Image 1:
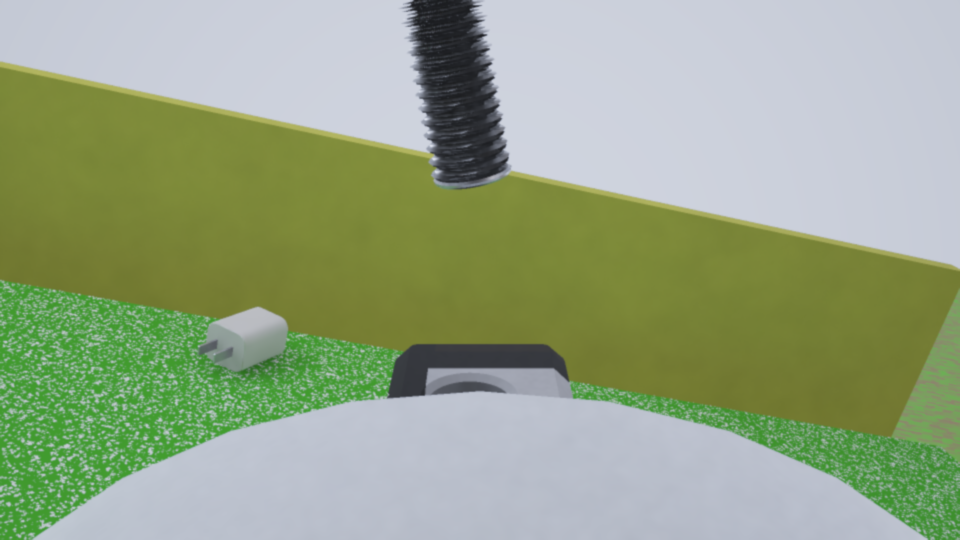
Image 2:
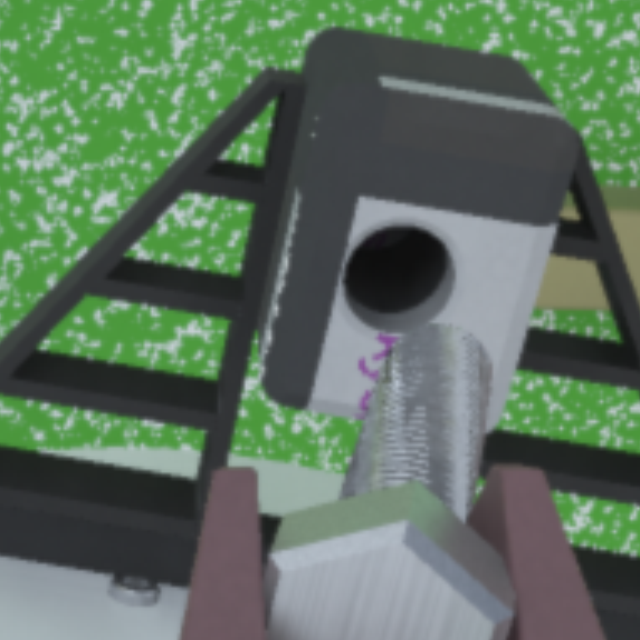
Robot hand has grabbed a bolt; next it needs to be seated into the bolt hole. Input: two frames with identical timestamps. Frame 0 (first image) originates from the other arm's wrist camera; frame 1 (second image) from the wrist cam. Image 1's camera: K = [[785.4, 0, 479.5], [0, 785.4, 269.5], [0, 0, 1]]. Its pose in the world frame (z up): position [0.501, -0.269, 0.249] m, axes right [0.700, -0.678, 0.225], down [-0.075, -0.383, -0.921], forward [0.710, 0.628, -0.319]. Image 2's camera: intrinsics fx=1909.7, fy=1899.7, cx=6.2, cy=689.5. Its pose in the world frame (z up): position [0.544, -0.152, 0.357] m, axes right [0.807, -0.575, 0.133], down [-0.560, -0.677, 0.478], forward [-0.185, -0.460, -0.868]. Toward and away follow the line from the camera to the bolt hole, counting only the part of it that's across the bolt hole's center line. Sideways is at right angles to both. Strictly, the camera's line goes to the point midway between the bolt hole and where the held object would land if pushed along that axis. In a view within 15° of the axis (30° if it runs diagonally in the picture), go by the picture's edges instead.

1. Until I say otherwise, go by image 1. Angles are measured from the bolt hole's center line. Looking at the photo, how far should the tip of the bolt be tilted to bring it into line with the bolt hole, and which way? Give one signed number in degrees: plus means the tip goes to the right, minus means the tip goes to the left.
-9.8°

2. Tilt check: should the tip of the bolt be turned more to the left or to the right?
left

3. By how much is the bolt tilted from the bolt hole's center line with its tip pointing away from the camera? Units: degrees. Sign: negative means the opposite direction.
1.2

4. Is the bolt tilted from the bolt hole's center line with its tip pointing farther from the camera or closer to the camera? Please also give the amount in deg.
farther, 1.2 degrees

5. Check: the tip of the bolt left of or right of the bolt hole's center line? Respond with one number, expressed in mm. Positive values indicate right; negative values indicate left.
0.5

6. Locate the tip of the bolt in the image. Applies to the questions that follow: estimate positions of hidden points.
[472, 177]

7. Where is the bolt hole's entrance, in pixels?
[469, 395]

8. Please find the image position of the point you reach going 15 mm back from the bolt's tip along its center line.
[444, 20]

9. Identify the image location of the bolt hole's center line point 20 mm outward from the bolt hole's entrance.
[468, 219]

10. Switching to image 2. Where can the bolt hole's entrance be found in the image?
[399, 282]

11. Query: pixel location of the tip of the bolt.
[435, 374]

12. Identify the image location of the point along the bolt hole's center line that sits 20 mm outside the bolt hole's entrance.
[422, 358]

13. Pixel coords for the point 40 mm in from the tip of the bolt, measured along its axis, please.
[382, 607]

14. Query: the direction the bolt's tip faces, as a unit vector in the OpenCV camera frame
[0.26, -0.45, 0.85]

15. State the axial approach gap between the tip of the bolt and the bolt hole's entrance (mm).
24.1 mm

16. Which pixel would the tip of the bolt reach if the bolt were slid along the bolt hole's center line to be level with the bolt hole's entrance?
[405, 280]

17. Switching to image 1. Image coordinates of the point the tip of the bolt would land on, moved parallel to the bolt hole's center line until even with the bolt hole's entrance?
[473, 394]

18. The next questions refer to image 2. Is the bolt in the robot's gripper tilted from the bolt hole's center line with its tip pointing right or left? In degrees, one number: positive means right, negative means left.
9.1
